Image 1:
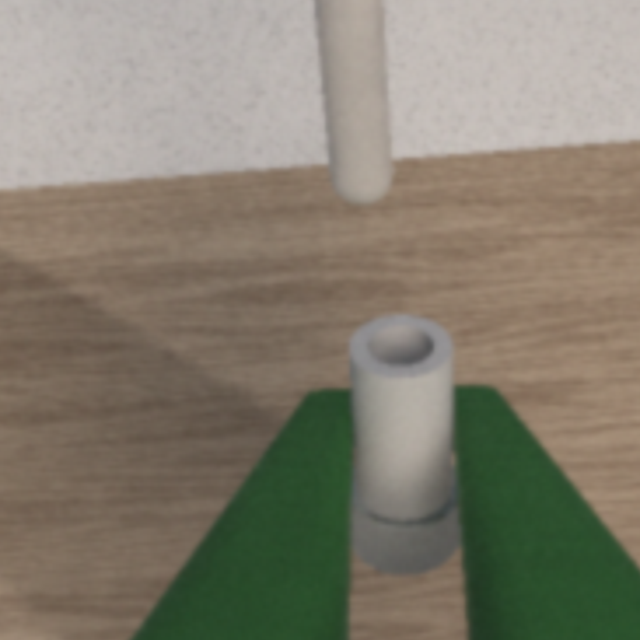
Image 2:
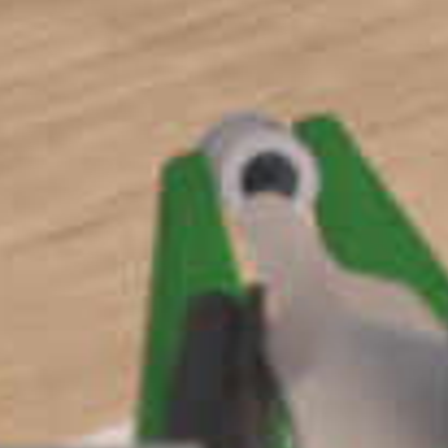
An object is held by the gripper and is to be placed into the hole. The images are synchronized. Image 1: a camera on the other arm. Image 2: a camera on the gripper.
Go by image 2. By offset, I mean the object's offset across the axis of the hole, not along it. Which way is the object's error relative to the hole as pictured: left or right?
Left

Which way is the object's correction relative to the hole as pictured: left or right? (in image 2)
Right

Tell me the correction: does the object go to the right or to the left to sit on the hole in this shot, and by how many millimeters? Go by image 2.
To the right, 4 millimeters

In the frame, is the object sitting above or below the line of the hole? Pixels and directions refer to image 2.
Below

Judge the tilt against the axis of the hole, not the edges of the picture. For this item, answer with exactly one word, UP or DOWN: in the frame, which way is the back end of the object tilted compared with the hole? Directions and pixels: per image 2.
DOWN

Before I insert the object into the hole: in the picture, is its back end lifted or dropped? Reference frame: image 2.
Dropped

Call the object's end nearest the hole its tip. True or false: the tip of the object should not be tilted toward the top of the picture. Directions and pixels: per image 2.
True
